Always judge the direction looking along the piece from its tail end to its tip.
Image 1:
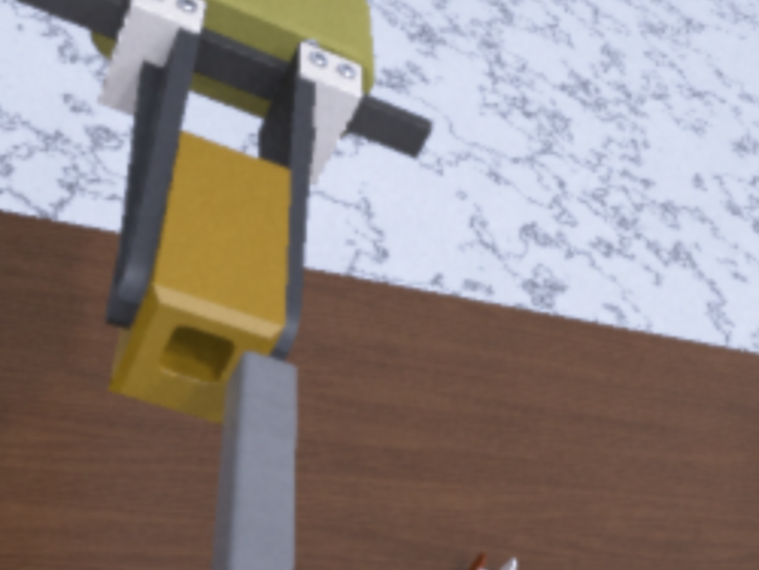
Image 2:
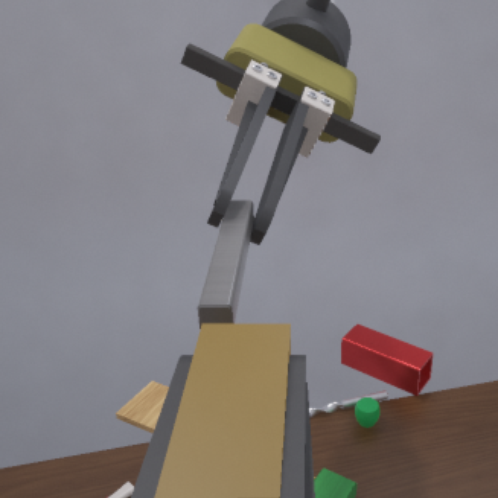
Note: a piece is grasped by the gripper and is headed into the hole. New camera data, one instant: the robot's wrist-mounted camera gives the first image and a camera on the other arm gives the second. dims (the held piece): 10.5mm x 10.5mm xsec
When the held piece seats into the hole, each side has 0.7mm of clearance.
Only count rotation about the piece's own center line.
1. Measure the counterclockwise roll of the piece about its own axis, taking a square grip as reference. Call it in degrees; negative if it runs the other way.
-25
